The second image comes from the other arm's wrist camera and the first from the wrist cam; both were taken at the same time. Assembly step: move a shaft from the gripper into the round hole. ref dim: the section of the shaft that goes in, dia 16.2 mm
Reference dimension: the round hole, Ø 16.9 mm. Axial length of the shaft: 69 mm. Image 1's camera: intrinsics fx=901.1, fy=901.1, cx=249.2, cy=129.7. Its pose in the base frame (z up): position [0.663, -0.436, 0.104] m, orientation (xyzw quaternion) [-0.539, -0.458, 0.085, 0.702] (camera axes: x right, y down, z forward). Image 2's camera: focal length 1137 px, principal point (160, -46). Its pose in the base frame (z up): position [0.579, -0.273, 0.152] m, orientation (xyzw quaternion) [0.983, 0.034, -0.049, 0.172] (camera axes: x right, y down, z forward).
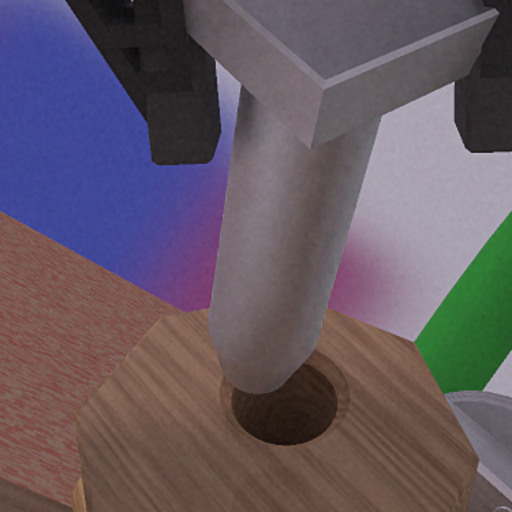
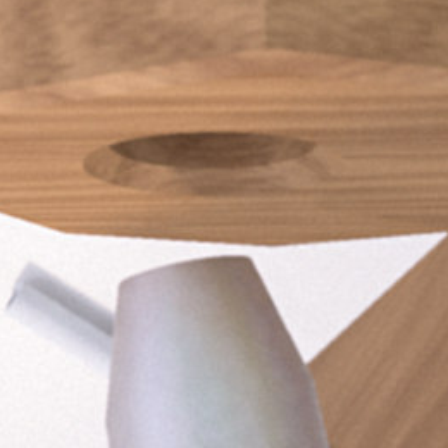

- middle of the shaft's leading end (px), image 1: (255, 362)
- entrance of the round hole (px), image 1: (284, 392)
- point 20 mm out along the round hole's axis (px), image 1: (288, 301)
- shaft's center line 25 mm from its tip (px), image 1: (277, 258)
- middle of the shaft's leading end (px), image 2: (185, 272)
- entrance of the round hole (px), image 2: (212, 166)
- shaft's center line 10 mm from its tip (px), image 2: (210, 404)
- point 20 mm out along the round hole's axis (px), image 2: (216, 441)
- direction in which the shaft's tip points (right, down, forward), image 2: [-0.18, -0.89, 0.42]
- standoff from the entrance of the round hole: 0.75 cm
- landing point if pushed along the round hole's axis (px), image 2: (185, 178)
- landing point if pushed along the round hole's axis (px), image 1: (255, 394)
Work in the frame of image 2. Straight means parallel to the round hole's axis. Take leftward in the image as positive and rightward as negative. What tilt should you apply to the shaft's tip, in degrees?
-11°
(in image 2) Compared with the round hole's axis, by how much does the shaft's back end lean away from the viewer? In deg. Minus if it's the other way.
0
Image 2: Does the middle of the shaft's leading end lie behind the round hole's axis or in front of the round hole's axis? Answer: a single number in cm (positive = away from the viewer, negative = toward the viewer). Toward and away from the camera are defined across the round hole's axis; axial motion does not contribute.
0.40
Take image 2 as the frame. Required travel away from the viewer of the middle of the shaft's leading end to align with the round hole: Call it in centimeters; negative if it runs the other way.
-0.40
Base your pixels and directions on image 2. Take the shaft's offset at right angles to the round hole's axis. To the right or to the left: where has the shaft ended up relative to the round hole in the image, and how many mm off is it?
To the left, 2.3 mm
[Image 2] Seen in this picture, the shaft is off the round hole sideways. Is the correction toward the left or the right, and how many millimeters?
Toward the right, 2.3 mm
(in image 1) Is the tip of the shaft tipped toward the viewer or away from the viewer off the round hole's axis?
away
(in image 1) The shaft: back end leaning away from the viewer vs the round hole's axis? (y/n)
no
